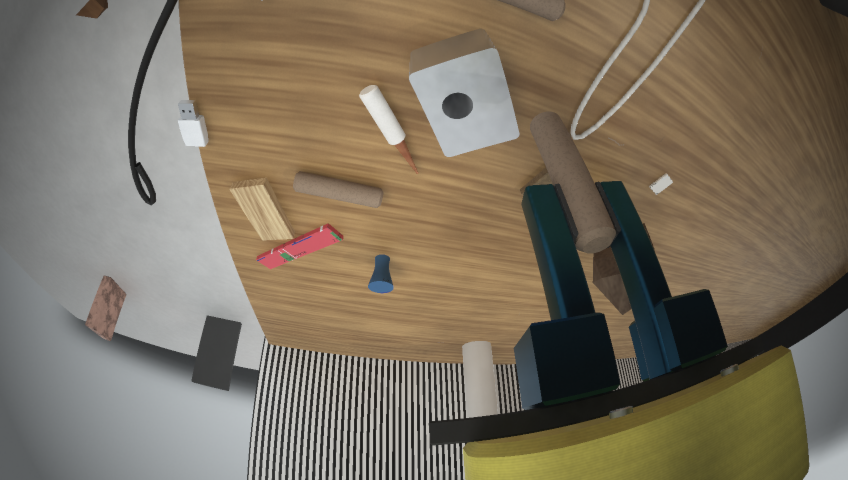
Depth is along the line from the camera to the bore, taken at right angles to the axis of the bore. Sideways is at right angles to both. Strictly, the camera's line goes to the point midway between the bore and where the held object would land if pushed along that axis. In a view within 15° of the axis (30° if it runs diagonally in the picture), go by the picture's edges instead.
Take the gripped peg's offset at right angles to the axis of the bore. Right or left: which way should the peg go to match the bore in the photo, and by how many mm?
Left, 34 mm
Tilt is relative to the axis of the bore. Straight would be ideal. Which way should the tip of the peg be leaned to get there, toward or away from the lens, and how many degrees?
Away from the lens, 4°
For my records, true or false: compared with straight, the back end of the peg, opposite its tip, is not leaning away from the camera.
False
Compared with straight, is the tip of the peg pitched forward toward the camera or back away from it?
The tip is pitched forward toward the camera.
